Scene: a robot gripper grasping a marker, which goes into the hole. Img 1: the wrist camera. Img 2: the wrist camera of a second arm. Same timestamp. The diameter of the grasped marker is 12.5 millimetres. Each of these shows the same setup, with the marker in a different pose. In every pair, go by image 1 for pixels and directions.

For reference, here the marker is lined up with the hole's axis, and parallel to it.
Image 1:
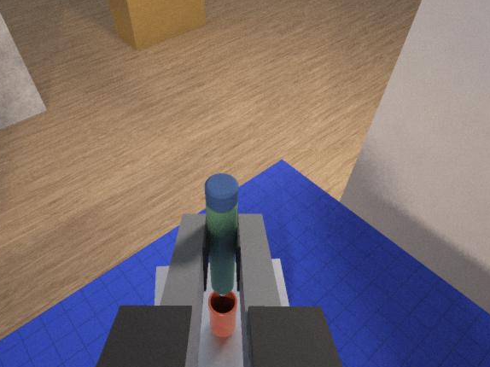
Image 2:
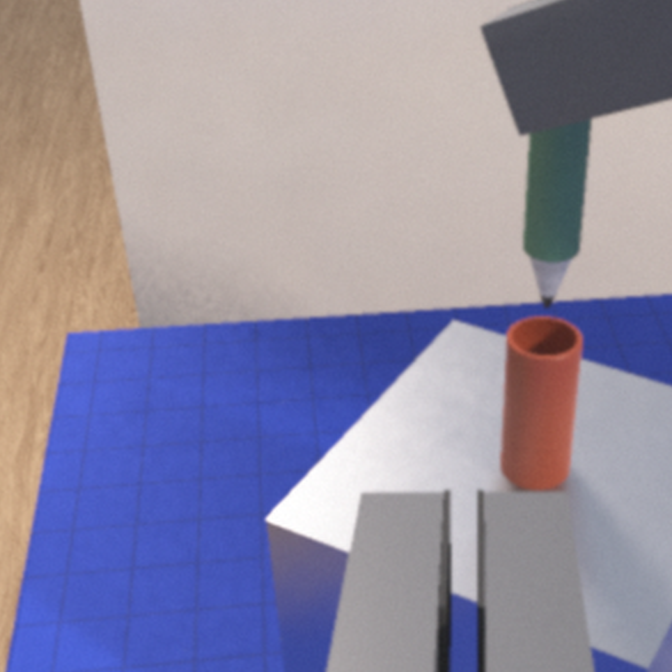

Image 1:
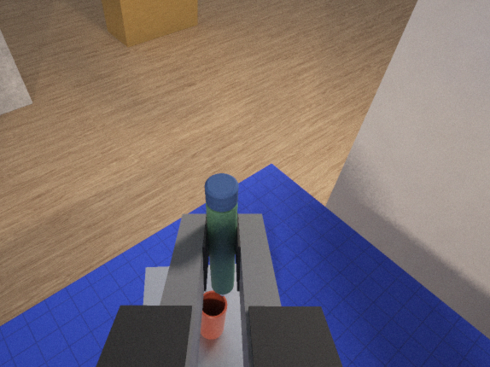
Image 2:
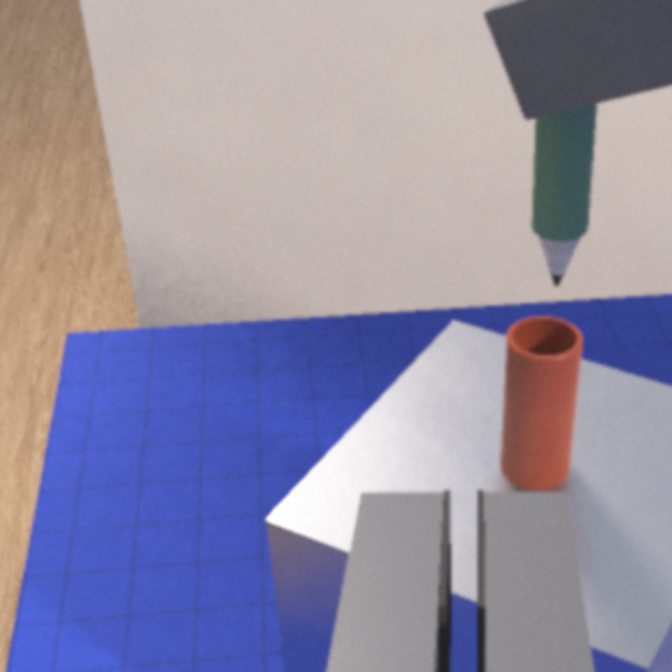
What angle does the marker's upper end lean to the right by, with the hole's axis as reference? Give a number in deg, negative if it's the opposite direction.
-3
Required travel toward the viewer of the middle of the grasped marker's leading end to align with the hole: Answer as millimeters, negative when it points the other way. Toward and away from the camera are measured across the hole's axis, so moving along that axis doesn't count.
1
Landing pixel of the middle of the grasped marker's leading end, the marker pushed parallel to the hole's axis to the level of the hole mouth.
(221, 303)

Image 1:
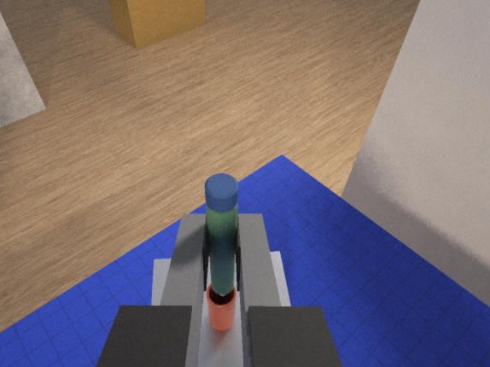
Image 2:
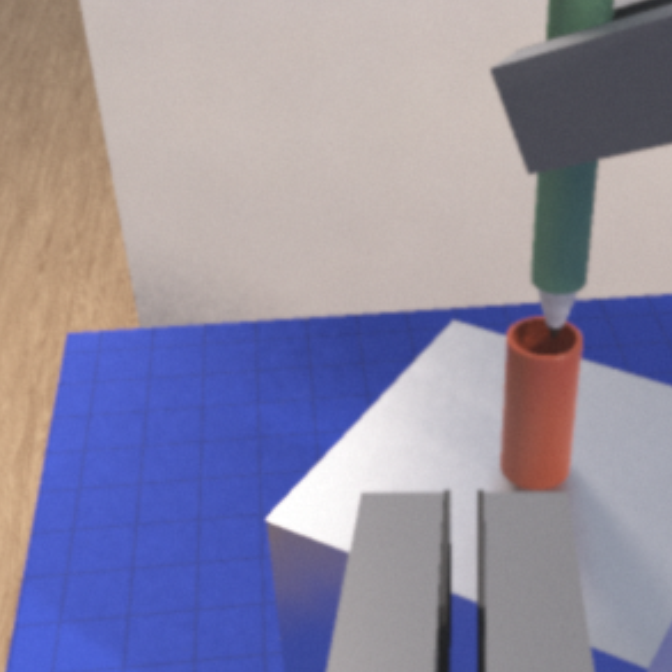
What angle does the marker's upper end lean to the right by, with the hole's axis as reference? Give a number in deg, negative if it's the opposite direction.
0
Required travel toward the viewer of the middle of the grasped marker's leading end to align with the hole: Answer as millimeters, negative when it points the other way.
-2
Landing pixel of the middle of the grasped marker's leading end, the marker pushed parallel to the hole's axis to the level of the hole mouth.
(222, 295)

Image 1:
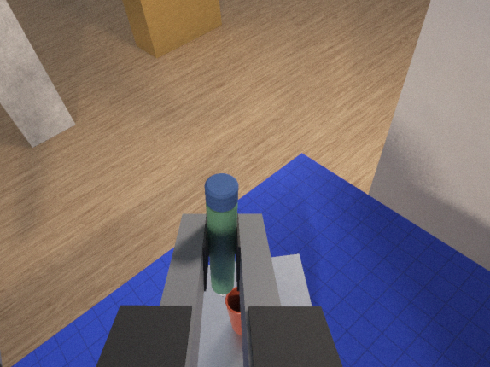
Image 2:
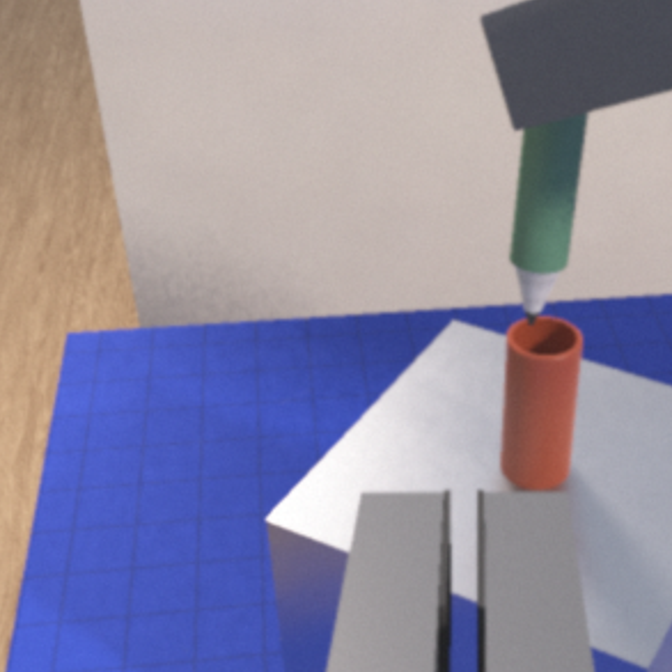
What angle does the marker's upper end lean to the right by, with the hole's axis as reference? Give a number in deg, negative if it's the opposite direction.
6
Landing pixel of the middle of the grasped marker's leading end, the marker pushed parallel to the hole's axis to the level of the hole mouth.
(224, 301)
